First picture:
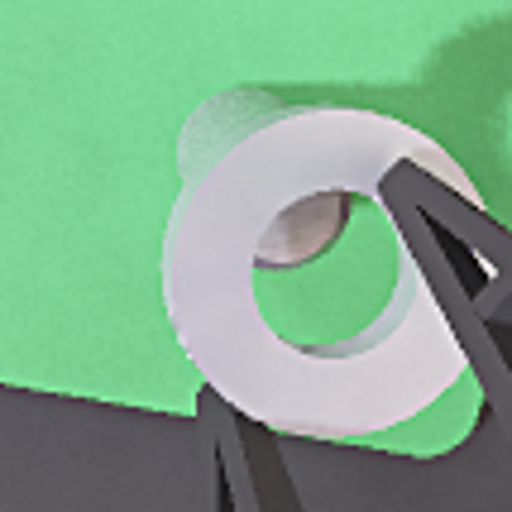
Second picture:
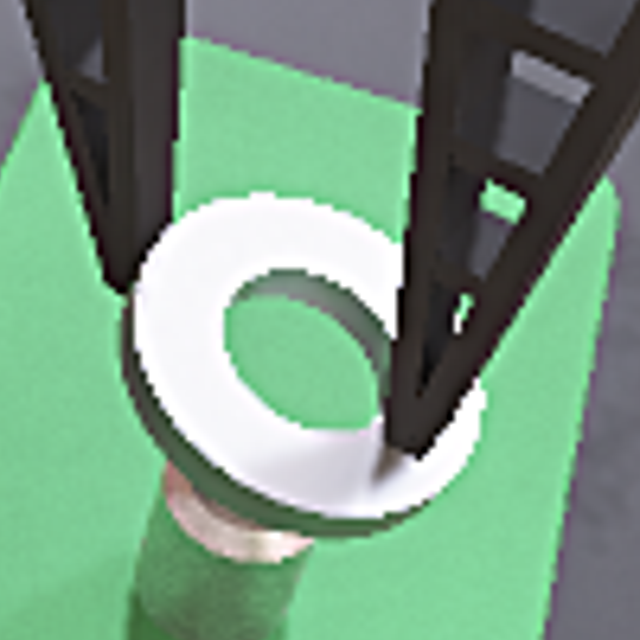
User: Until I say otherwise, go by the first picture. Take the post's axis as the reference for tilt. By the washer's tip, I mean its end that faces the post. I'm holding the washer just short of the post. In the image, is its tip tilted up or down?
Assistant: Down
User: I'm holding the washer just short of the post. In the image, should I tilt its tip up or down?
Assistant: Up
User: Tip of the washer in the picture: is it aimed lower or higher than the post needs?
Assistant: lower
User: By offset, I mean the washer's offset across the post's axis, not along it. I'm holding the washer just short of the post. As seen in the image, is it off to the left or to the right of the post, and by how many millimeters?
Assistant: To the left, 0.9 mm
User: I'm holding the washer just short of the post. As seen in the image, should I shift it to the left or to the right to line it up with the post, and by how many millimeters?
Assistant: To the right, 0.9 mm
